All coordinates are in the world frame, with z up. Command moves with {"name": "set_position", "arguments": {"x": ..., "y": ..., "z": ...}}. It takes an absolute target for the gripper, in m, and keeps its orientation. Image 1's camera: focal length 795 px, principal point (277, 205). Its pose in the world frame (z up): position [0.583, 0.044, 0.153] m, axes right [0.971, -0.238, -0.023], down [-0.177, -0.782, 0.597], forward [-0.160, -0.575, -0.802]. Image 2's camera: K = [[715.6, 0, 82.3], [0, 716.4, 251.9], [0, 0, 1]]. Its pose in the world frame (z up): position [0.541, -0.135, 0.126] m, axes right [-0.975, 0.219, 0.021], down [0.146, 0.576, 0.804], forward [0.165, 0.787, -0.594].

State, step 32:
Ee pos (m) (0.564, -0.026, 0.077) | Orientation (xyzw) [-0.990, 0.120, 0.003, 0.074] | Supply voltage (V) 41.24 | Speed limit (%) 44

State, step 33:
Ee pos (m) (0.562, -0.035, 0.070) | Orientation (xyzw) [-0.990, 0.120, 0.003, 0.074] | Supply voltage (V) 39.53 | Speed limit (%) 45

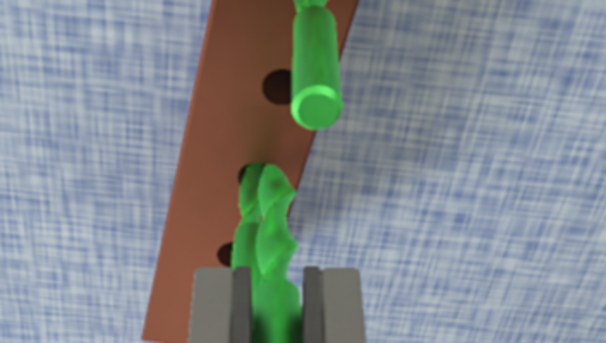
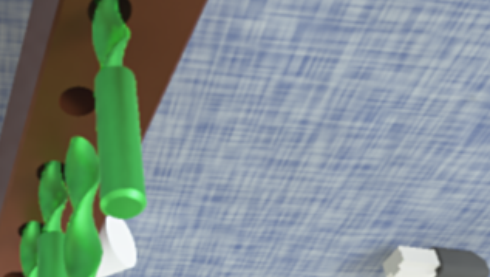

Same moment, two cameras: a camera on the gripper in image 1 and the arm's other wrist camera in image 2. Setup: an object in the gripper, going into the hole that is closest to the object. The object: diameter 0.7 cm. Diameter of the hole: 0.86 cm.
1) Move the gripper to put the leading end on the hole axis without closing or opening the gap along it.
{"name": "set_position", "arguments": {"x": 0.564, "y": -0.028, "z": 0.070}}
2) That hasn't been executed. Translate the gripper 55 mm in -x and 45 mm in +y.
{"name": "set_position", "arguments": {"x": 0.507, "y": 0.010, "z": 0.070}}
